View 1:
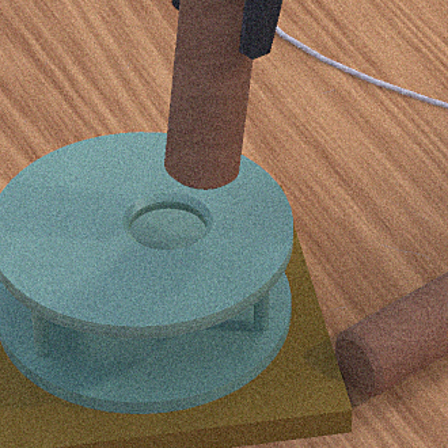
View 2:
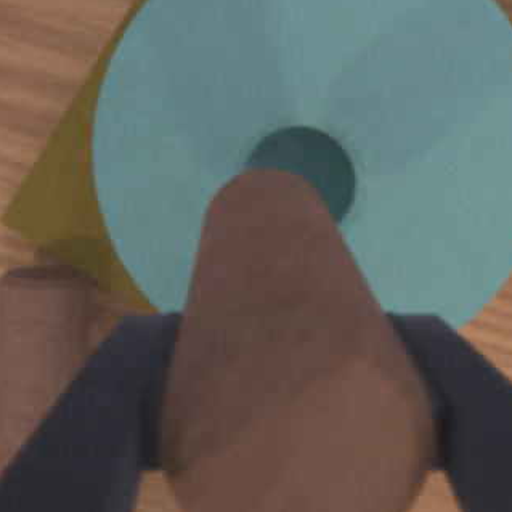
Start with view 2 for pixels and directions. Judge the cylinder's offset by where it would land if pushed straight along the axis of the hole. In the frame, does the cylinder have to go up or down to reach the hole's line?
It has to go up in the frame.
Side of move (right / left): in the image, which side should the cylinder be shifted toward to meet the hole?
Right
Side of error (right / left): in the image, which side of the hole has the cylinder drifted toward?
Left
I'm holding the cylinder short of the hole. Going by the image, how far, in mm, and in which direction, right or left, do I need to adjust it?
8.3 mm, right
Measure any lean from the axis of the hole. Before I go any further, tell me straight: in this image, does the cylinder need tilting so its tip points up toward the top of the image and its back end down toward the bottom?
No
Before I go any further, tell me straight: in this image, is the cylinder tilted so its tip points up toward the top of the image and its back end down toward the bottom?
Yes
